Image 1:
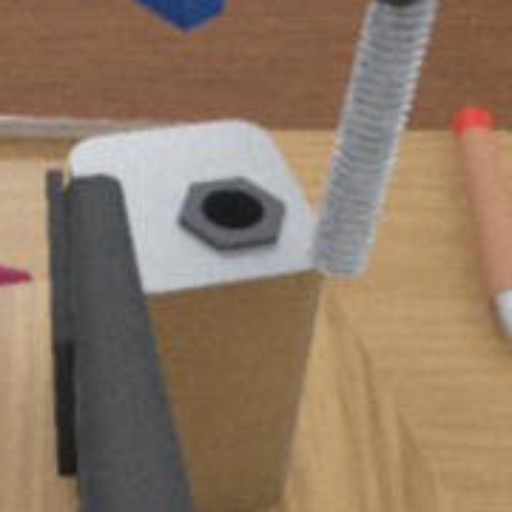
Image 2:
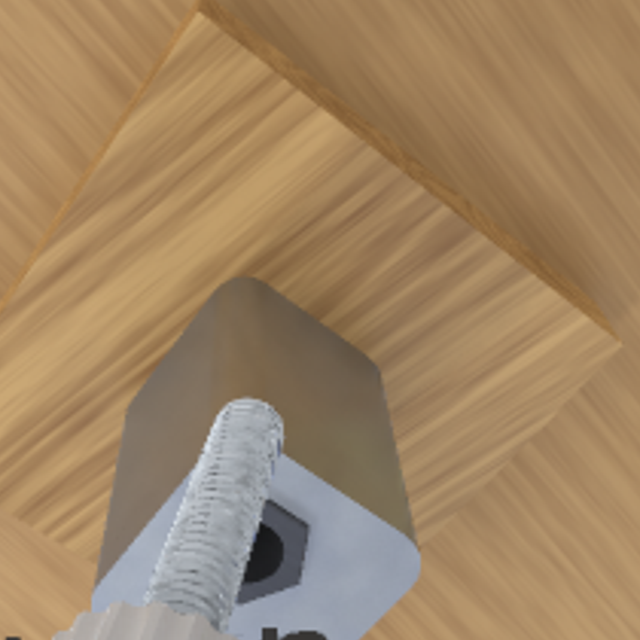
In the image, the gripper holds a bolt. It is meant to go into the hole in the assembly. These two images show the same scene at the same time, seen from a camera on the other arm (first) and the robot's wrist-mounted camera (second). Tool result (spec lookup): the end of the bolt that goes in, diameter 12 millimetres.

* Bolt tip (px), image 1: (336, 261)
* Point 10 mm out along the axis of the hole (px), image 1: (237, 172)
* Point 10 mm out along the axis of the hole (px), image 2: (246, 584)
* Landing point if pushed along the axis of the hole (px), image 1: (335, 265)
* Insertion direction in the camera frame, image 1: [-0.02, 0.79, 0.61]
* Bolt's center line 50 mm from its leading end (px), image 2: (189, 603)
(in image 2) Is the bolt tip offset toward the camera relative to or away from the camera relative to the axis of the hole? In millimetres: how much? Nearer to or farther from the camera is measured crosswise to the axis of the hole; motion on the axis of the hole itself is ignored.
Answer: Toward, 25.2 mm
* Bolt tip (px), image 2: (249, 428)
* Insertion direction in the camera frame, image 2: [0.04, -0.57, 0.82]
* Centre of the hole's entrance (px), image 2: (246, 552)
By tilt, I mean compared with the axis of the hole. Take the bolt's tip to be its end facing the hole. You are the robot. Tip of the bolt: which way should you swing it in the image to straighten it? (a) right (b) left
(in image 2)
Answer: b
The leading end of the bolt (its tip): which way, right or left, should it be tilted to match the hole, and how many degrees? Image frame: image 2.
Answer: Left, 9°
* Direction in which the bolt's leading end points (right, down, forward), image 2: [0.20, -0.57, 0.79]
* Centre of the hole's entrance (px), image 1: (232, 209)
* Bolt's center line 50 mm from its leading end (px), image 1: (394, 37)
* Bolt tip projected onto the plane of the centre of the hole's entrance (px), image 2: (249, 425)
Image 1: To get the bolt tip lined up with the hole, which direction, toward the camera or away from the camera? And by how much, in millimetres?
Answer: Away, 11.9 mm
